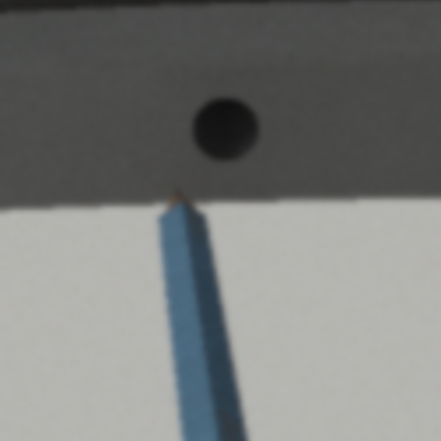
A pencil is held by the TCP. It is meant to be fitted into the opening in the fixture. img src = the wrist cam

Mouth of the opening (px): [225, 129]
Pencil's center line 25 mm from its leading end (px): [186, 252]
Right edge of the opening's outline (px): [259, 133]
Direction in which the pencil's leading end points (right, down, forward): [-0.08, -0.48, 0.87]
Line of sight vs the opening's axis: 17°
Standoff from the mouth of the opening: 2 mm
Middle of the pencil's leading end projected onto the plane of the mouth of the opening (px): [177, 189]
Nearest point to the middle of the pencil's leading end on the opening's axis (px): [225, 132]
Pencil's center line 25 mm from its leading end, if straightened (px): [169, 249]
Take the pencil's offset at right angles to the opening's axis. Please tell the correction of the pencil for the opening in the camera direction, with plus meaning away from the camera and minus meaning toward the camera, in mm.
-11 mm
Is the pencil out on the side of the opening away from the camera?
Yes
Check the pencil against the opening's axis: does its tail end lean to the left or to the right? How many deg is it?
6° right
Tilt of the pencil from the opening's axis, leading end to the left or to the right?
Left
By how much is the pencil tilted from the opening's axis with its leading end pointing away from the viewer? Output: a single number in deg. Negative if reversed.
-1
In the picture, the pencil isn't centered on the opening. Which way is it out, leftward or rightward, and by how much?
Leftward, 6 mm
